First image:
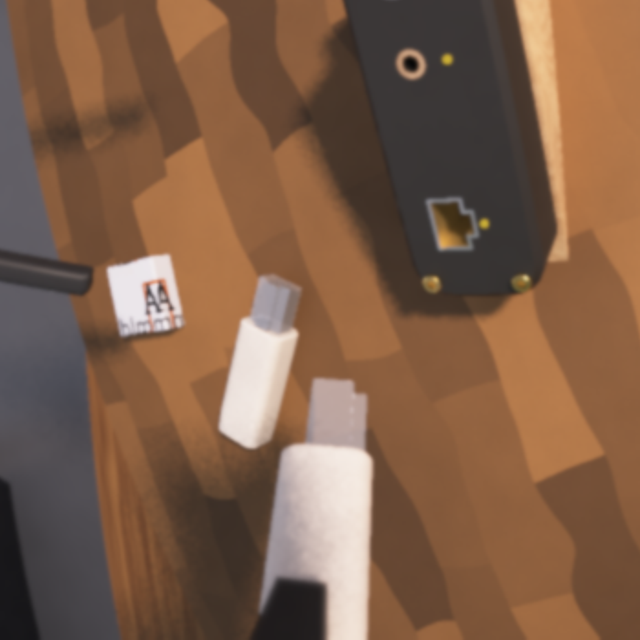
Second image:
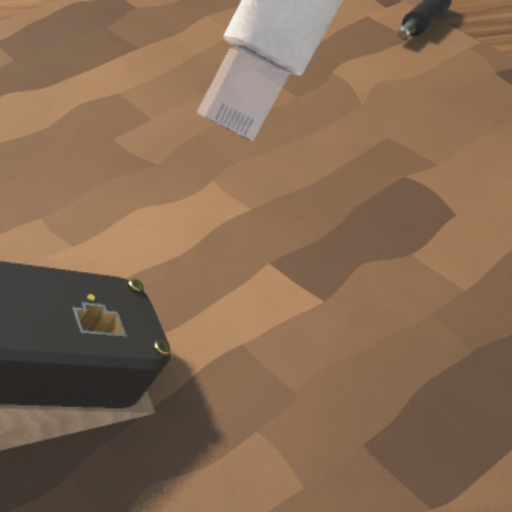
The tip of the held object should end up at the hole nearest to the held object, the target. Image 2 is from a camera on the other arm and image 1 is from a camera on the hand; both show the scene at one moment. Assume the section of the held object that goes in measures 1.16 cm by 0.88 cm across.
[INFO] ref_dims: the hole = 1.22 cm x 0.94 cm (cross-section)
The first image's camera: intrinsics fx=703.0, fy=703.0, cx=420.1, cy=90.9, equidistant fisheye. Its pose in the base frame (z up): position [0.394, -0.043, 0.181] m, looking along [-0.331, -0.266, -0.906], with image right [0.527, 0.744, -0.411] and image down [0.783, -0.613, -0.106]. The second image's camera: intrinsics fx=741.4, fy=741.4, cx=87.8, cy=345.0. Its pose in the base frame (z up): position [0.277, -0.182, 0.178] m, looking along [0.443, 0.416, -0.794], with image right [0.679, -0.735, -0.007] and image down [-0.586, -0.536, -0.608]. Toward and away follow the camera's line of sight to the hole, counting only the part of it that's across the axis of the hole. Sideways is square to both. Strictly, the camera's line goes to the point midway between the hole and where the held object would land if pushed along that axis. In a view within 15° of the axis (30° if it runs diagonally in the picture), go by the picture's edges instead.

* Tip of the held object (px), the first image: (333, 400)
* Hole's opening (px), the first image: (449, 224)
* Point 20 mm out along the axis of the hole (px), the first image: (420, 270)
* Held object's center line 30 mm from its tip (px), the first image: (320, 556)
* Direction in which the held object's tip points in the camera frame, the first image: [-0.02, -0.42, 0.91]
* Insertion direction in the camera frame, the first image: [0.35, -0.33, 0.88]
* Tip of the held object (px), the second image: (224, 127)
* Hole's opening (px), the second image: (99, 322)
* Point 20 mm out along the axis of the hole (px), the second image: (134, 267)
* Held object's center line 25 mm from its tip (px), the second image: (286, 8)
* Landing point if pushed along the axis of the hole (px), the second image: (100, 322)
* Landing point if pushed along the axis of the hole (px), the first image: (449, 225)
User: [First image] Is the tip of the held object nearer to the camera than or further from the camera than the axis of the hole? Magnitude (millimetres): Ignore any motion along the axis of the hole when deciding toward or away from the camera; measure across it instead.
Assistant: Further, 0.1 mm
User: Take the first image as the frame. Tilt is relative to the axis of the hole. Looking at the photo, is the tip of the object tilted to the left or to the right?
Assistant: To the left.
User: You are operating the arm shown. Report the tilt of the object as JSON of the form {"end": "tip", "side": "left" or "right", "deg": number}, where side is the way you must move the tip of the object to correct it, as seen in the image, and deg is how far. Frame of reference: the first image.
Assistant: {"end": "tip", "side": "right", "deg": 21}
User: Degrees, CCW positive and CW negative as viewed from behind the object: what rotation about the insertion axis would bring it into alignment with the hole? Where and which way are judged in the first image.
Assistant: 19°
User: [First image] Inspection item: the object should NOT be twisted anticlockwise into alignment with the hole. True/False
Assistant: False
